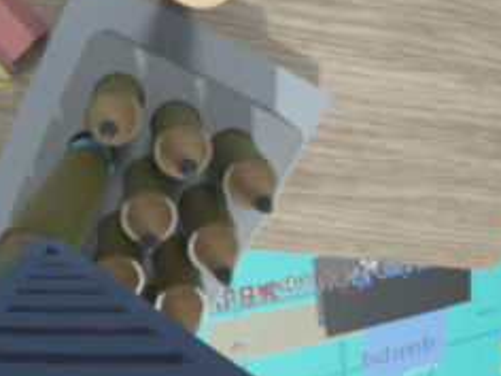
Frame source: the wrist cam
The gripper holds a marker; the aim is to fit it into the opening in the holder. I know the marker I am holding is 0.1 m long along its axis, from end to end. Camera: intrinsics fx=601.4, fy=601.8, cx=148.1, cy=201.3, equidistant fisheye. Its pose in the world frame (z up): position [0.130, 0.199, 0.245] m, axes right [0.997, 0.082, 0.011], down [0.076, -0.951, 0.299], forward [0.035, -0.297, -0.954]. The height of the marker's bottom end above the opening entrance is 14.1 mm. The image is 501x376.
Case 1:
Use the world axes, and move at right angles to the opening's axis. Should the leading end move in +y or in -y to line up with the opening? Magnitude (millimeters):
-y, 1 mm
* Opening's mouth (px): (91, 154)
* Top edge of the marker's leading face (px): (89, 140)
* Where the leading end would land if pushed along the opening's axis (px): (93, 150)

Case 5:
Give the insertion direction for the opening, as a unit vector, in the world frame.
[0.00, 0.00, -1.00]

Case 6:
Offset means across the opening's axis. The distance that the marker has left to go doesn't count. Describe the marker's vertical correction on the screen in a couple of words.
Move it down

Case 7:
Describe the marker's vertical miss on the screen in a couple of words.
Too far up
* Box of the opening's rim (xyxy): [66, 129, 116, 179]
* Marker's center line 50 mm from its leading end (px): (58, 216)
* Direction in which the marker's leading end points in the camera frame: [0.04, -0.30, 0.95]
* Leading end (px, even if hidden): (89, 161)

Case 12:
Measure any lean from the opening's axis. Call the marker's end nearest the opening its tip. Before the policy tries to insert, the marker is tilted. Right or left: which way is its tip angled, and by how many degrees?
Right, 3 degrees

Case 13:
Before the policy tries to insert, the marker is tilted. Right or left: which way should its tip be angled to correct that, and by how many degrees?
Left, 3 degrees

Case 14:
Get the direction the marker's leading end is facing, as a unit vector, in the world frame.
[0.05, 0.00, -1.00]
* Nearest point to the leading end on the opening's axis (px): (87, 165)
